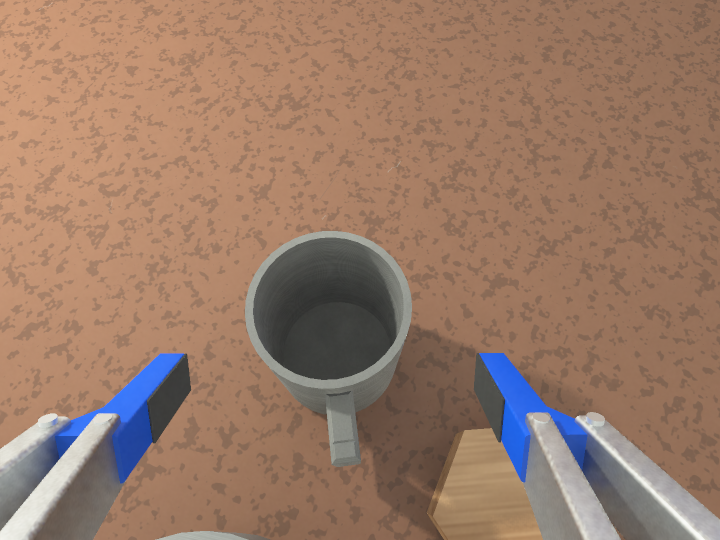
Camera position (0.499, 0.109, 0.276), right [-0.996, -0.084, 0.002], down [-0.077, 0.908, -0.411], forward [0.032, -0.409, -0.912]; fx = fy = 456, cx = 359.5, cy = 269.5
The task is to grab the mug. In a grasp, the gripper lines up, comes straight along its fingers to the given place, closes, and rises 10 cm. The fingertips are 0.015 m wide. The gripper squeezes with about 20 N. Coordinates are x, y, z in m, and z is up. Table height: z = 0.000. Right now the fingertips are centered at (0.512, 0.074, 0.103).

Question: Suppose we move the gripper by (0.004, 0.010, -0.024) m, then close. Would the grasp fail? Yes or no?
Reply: No

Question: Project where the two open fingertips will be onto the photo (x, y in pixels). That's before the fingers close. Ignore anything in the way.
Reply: (193, 408) and (452, 407)

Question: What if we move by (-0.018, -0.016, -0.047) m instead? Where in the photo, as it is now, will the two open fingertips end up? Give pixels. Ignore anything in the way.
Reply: (267, 362) and (489, 361)

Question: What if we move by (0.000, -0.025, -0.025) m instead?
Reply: (221, 328) and (461, 327)

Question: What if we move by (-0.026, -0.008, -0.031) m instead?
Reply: (274, 372) and (516, 372)

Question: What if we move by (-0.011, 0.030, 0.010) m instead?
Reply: (190, 458) and (517, 457)
